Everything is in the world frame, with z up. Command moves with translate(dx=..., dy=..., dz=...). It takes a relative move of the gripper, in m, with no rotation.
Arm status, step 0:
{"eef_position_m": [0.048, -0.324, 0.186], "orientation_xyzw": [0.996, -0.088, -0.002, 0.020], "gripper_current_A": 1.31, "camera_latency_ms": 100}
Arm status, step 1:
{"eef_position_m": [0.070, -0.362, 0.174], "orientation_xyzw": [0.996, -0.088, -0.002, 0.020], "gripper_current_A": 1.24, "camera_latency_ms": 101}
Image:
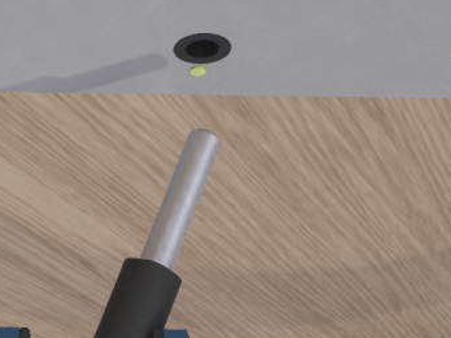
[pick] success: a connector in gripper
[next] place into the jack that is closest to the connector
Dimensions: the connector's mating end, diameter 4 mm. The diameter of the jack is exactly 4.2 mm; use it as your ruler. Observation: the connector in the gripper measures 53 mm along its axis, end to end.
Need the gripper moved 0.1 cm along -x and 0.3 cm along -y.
translate(dx=-0.001, dy=-0.003, dz=0.000)
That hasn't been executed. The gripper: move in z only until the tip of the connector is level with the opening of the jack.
translate(dx=0.000, dy=0.000, dz=-0.013)
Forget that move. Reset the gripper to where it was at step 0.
translate(dx=-0.022, dy=0.038, dz=0.012)
